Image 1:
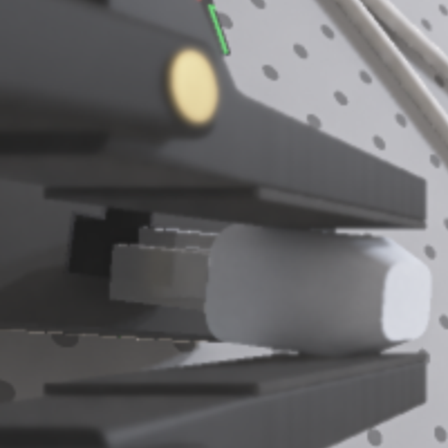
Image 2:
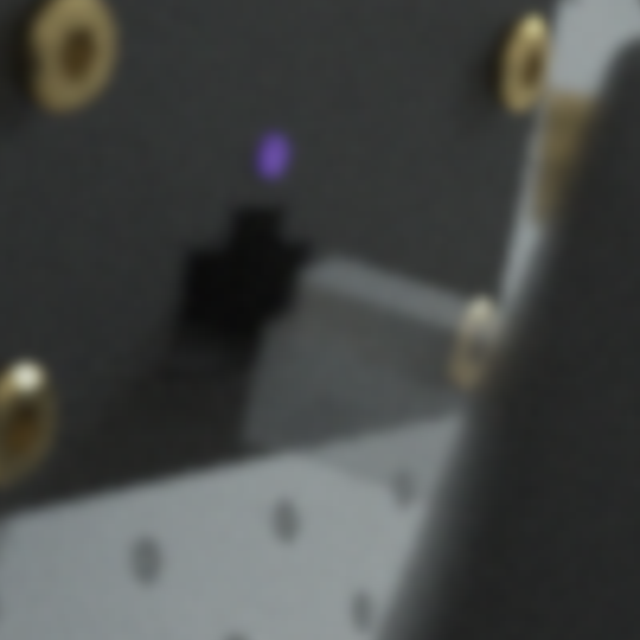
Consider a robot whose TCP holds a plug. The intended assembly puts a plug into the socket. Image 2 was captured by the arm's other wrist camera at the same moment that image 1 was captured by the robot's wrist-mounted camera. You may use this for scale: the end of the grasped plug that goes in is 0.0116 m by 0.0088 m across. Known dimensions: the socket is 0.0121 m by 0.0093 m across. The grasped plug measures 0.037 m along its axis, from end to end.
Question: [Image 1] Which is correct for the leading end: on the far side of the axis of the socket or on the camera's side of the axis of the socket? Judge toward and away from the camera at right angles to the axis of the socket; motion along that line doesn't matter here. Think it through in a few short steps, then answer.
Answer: Image 1: leading end at (153, 271), socket at (124, 251)
Image 2: leading end at (296, 355), socket at (242, 305)
Let g be the gap along the axis, d the offset away from image 1's camera, and s the offset downward in image 1
s ≈ 2.7 mm
In image 1 it looks 2.8 mm out along the axis: 0.5 g + 0.86 d - 0.02 s = 2.8
In image 2 it looks 3.7 mm out along the axis: 0.84 g + 0.49 d + 0.22 s = 3.7
Solving: g = 2.7 mm, d = 1.8 mm
So: Far side
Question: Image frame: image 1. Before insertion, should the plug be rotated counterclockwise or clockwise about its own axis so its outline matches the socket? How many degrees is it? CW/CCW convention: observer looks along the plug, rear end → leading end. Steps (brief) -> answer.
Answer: Across its leading end, its midline runs from (150, 306) to (155, 237)
Matched to the socket, that would run from (147, 306) to (158, 237)
So it's rolled about 6° counterclockwise
So: Clockwise, 6°
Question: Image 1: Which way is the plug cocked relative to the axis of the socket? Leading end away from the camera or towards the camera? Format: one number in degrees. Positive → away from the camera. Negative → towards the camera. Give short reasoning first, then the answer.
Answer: If it were straight, the plug would be seen about 31° from end-on
It's seen about 42° from end-on
Its rear end leans 42 - 31 = 11° away from the camera, so its leading end points towards the camera
So: -11
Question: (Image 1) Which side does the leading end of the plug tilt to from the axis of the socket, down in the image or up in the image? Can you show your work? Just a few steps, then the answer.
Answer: Leading end at (153, 271)
30 mm back along its center line: (355, 295)
If it were straight, that would be at (320, 269)
The difference has a component of 27.7 px down in the image
At about 8.65 px/mm, that's 27.7 / 8.65 = 3.2 mm
Its rear end leans asin(3.2 / 30) = 6° that way, so its leading end points up in the image
So: Up
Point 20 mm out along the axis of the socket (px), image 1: (230, 247)
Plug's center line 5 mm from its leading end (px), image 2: (377, 383)
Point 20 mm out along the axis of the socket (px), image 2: (554, 403)
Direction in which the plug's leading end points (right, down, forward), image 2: [-0.94, -0.32, 0.15]
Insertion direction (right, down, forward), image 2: [-0.90, -0.28, 0.34]
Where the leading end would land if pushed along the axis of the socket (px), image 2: (257, 342)
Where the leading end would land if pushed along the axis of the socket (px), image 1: (139, 272)
